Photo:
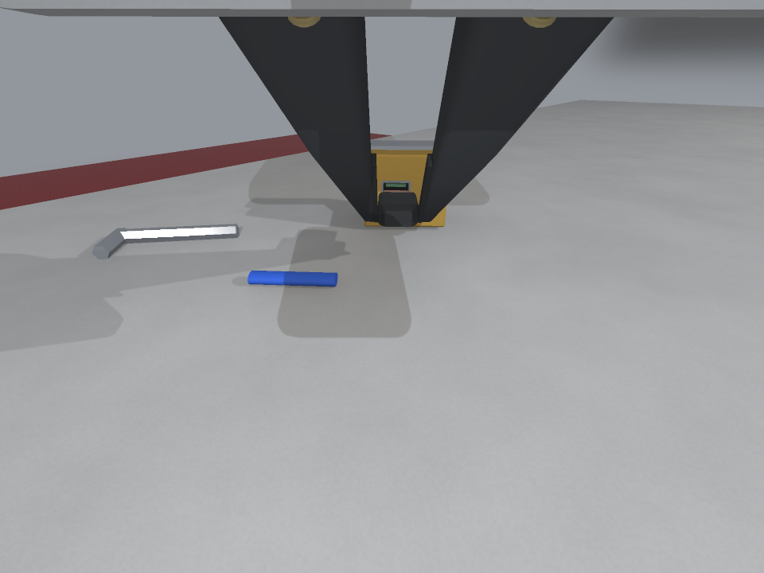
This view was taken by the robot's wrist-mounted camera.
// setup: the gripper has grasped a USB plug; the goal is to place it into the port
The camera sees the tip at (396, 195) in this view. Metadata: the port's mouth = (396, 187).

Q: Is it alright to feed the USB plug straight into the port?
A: Yes. It's lined up and straight, so guide it straight in.
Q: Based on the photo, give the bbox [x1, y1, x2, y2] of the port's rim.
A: [383, 182, 408, 192]
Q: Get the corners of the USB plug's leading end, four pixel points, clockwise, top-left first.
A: (383, 190), (409, 190), (409, 200), (383, 199)
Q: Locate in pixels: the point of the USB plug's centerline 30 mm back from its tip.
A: (398, 216)
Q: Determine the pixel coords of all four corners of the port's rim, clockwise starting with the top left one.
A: (383, 182), (408, 182), (408, 192), (383, 192)
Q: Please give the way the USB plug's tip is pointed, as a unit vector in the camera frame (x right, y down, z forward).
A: [0.01, -0.49, 0.87]
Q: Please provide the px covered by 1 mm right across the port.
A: 2.1
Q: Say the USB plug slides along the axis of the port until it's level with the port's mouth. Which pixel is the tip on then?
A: (395, 187)
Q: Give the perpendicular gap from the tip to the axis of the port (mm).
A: 0.0 mm
